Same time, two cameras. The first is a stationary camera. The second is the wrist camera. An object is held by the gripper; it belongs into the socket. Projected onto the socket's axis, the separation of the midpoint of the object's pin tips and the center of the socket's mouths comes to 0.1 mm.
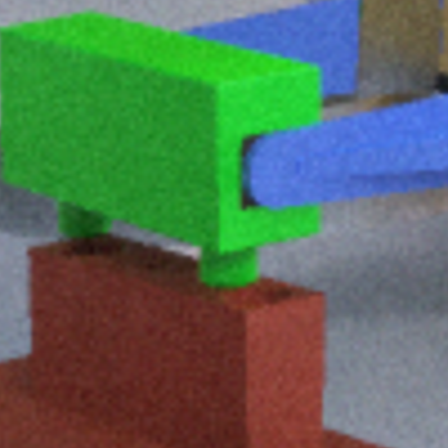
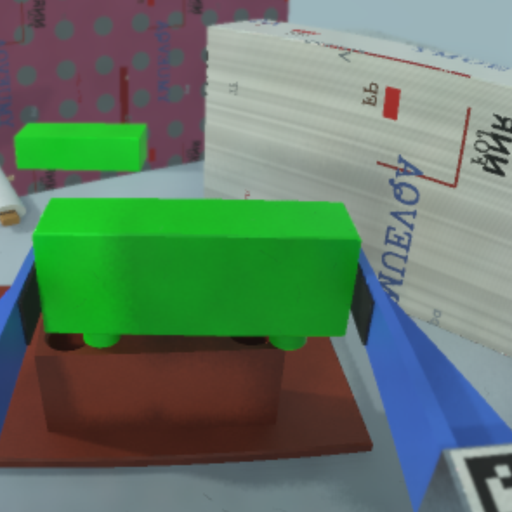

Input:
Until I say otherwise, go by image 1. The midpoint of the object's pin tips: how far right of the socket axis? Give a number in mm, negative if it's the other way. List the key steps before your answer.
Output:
Leading end at (154, 256), socket at (170, 269)
Gap along the axis ≈ 0.1 mm
Pushed straight in, it lands at (154, 257)
Its miss has a component of 15.5 px left
Scale that way ≈ 6.49 px/mm
Offset = 15.5 / 6.49 = 2.4 mm
So: -2.4
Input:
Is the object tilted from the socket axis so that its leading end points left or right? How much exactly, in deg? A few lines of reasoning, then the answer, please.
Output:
Leading end at (154, 256)
30 mm back along its center line: (151, 56)
If it were straight, that would be at (151, 56)
The difference has a component of 0.0 px right
At about 6.63 px/mm, that's 0.0 / 6.63 = 0.0 mm
Its tail end leans asin(0.0 / 30) = 0° that way
So: 0°
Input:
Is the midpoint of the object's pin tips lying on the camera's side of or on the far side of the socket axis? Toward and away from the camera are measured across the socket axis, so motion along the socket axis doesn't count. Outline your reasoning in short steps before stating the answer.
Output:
Image 1: leading end at (154, 256), socket at (170, 269)
Image 2: leading end at (194, 339), socket at (159, 334)
Let g be the gap along the axis, d the offset away from image 1's camera, and s the offset to the right in image 1
s ≈ -2.4 mm
In image 1 it looks 2.1 mm out along the axis: 0.97 g + 0.24 d = 2.1
In image 2 it looks 8.1 mm across the axis (right is positive): 0.82 d - 0.57 s = 8.1
Solving: g = 0.1 mm, d = 8.2 mm
So: far side
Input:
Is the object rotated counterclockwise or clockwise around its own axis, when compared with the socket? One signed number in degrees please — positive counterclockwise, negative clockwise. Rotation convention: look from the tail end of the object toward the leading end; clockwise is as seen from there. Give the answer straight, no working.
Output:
-5
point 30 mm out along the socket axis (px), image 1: (167, 67)
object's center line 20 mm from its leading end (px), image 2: (196, 264)
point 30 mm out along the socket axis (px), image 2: (157, 217)
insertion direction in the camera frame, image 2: [-0.02, 0.86, 0.51]
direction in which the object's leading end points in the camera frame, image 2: [-0.02, 0.86, 0.51]
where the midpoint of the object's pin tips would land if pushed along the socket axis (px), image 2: (194, 340)
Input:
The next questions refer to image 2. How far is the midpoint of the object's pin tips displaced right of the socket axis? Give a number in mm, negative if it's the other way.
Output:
+8.2
